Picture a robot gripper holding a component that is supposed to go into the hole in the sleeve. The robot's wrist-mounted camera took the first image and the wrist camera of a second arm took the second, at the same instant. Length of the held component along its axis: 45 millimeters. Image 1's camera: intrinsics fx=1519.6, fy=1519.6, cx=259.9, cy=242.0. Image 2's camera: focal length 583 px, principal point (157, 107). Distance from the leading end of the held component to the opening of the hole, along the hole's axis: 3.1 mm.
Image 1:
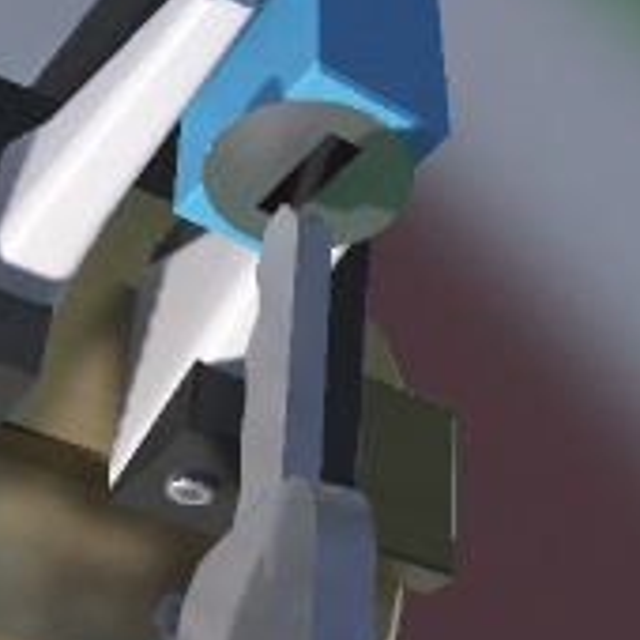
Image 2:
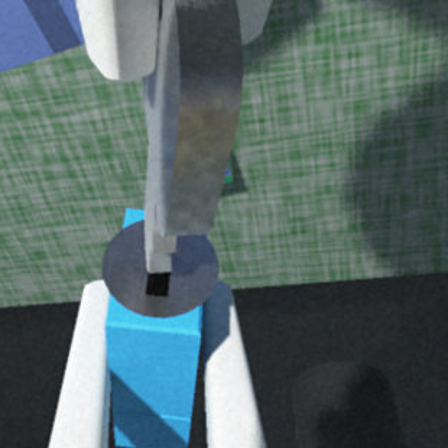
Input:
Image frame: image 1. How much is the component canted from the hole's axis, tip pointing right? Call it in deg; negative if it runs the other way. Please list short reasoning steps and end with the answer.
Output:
Tip at (291, 218)
20 mm back along its center line: (273, 484)
If it were straight, that would be at (286, 460)
The difference has a component of 13.6 px left
At about 16.5 px/mm, that's 13.6 / 16.5 = 0.8 mm
Its tail end leans asin(0.8 / 20) = 2° that way, so its tip points right
=> 2
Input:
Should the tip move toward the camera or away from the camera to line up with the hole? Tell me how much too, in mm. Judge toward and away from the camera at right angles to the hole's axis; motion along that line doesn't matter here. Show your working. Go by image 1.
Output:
Image 1: tip at (291, 218), hole at (307, 178)
Image 2: tip at (156, 258), hole at (160, 264)
Let g be the gap along the axis, d the offset away from image 1's camera, and s the offset to the right in image 1
s ≈ -1.1 mm
In image 1 it looks 2.8 mm out along the axis: 0.7 g + 0.71 d + 0.01 s = 2.8
In image 2 it looks 0.6 mm out along the axis: 0.56 g - 0.71 d + 0.42 s = 0.6
Solving: g = 3.1 mm, d = 0.9 mm
=> toward, 0.9 mm
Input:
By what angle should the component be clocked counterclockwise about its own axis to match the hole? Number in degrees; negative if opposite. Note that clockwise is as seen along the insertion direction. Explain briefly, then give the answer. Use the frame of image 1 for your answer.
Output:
Across its tip, its midline runs from (274, 213) to (307, 223)
Matched to the hole, that would run from (276, 212) to (305, 225)
So it's rolled about 12° counterclockwise
=> -12
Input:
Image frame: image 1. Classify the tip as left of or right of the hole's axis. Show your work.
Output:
Tip at (291, 218), hole at (307, 178)
Gap along the axis ≈ 3.1 mm
Pushed straight in, it lands at (291, 187)
Its miss has a component of 15.5 px left
Scale that way ≈ 14.31 px/mm
Offset = 15.5 / 14.31 = 1.1 mm
=> left
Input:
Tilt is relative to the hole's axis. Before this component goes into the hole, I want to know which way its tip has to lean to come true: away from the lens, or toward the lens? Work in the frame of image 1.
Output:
Away from the lens
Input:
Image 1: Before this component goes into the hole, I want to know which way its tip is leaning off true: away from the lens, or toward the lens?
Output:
Toward the lens
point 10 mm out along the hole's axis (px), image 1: (306, 286)
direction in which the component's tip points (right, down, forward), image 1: [0.07, -0.83, 0.56]
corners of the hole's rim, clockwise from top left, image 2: (153, 233), (174, 235), (167, 297), (144, 295)
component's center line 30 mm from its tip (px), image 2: (173, 93)
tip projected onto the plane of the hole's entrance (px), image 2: (156, 273)
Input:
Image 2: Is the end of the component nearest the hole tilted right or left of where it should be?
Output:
left
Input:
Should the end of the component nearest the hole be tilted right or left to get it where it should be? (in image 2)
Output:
right
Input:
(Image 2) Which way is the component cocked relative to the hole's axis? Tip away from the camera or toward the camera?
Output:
away
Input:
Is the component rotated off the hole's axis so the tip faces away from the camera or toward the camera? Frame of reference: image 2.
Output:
away
